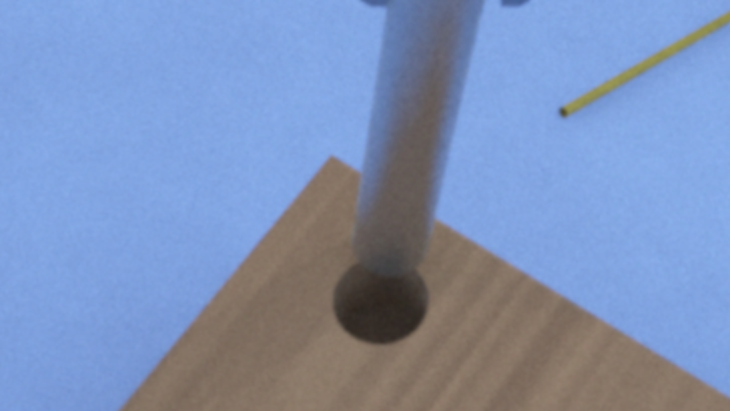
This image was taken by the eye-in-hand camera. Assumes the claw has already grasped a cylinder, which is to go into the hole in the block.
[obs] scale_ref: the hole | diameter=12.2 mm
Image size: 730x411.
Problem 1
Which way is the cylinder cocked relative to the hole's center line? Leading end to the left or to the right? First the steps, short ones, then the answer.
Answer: Leading end at (389, 242)
30 mm back along its center line: (415, 107)
If it were straight, that would be at (383, 120)
The difference has a component of 33.4 px to the right
At about 8.96 px/mm, that's 33.4 / 8.96 = 3.7 mm
Its tail end leans asin(3.7 / 30) = 7° that way, so its leading end points to the left
Answer: Left
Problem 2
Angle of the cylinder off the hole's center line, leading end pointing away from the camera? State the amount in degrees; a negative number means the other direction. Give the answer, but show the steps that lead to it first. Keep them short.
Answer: If it were straight, the cylinder would be seen about 27° from end-on
It's seen about 31° from end-on
Its tail end leans 31 - 27 = 4° further from the camera, so its leading end points nearer to the camera
Answer: -4
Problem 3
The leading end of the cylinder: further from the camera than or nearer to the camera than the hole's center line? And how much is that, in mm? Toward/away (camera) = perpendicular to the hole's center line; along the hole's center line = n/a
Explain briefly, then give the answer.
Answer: Leading end at (389, 242), hole at (380, 300)
Gap along the axis ≈ 3.0 mm
Pushed straight in, it lands at (390, 252)
Its miss has a component of 46.8 px further from the camera
Scale that way ≈ 7.1 px/mm
Offset = 46.8 / 7.1 = 6.6 mm
Answer: 6.6 mm further
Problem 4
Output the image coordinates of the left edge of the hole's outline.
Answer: (332, 303)
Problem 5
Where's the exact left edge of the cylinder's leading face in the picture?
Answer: (351, 242)
